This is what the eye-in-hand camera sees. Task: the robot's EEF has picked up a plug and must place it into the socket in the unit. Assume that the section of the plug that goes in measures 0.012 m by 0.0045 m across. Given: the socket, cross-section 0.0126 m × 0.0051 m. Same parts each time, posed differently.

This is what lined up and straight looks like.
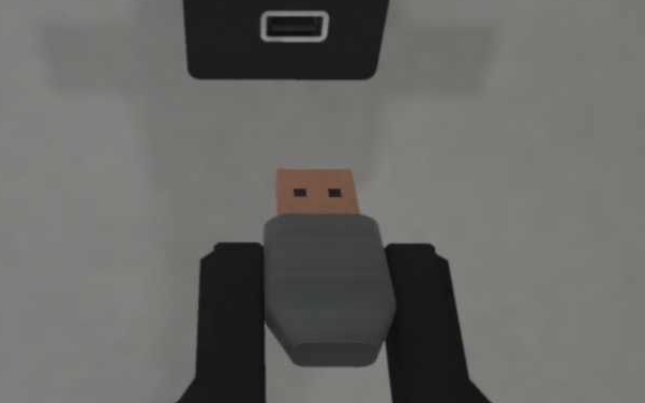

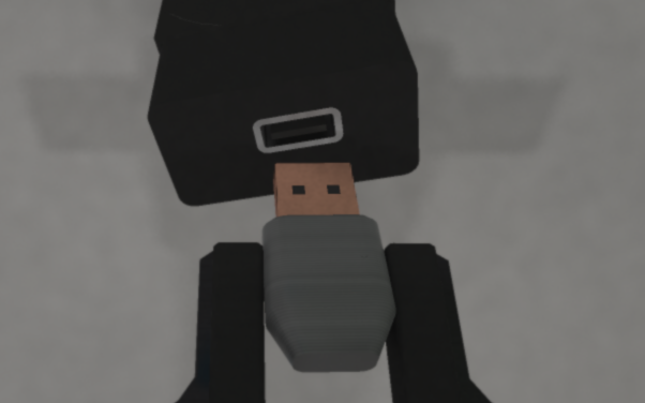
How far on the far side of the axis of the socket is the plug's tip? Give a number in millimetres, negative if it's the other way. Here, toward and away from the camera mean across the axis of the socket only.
0.9
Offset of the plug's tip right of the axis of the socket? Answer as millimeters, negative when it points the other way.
1.4
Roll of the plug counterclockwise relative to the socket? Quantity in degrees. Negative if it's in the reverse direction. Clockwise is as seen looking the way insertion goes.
-12
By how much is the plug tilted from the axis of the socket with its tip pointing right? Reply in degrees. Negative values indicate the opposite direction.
0
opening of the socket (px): (298, 130)
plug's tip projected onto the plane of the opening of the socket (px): (306, 133)

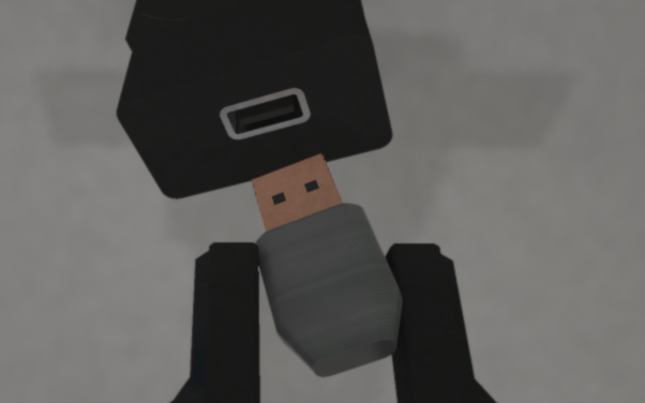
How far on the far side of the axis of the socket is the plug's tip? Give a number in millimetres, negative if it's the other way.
2.8
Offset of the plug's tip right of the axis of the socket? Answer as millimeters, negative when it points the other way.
3.4
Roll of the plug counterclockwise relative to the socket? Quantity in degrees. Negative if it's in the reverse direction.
0
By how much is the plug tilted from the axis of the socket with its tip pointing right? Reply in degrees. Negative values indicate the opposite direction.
-11
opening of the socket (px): (265, 114)
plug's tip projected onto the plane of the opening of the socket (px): (285, 126)

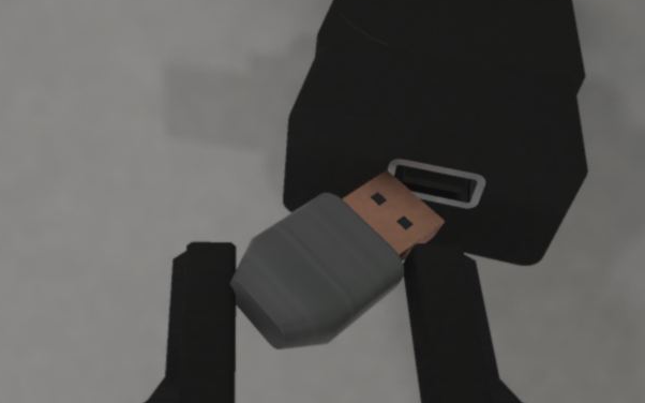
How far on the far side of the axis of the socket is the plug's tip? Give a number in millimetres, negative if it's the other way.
-0.5
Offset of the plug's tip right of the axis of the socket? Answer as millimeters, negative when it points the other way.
-3.1
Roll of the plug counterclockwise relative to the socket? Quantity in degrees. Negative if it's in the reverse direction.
-12
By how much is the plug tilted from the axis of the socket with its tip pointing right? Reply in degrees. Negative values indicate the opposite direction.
31
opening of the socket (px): (433, 183)
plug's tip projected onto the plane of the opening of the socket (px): (414, 178)

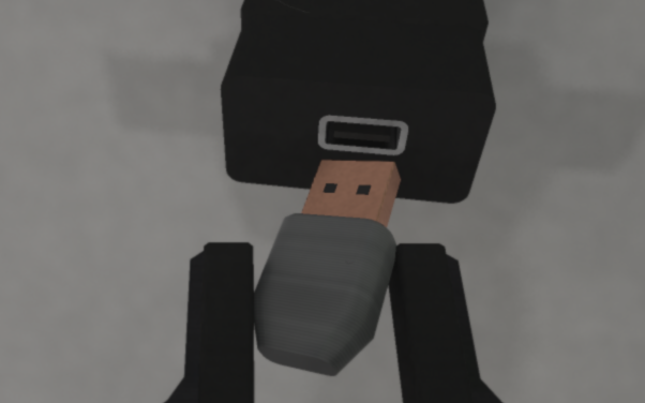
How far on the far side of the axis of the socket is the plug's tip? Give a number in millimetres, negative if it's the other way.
-2.3
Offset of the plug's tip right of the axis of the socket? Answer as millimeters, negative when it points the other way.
0.1
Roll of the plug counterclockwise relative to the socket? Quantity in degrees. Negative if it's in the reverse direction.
19
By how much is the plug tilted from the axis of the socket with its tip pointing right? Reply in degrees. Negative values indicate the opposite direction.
12
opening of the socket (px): (362, 135)
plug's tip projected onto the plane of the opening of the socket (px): (363, 124)

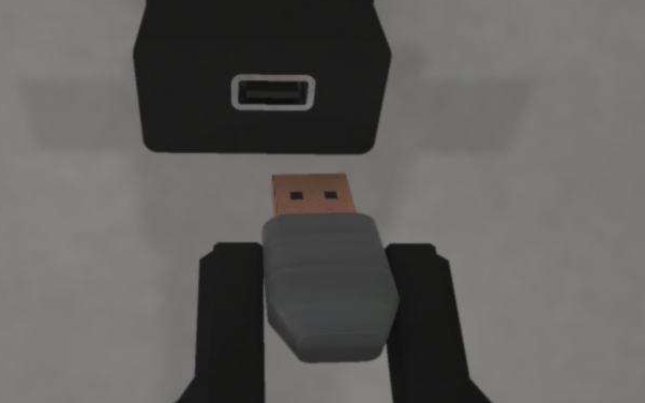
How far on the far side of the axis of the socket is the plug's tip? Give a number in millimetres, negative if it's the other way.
6.2
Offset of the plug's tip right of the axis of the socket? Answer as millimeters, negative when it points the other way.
4.5
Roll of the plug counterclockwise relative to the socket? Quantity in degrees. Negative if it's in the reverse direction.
0
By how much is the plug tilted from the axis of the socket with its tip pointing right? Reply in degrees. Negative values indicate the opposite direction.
-2
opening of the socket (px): (272, 92)
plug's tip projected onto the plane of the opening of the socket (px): (300, 118)

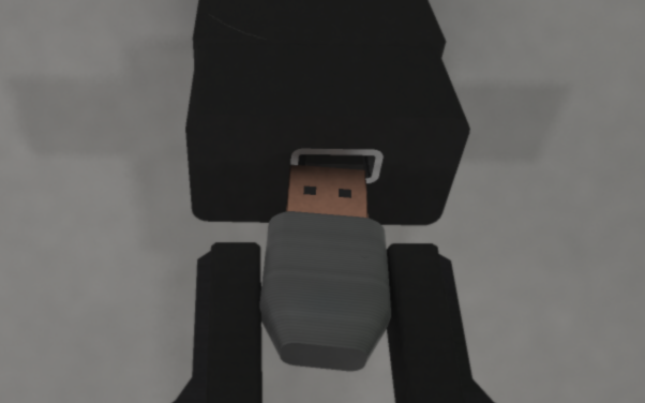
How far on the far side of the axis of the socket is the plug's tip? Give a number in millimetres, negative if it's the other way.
-1.1
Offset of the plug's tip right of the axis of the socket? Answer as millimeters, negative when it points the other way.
-1.7
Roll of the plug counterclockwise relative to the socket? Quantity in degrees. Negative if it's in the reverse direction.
0
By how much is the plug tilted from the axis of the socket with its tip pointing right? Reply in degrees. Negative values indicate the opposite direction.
5
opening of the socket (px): (335, 166)
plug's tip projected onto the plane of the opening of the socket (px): (324, 162)
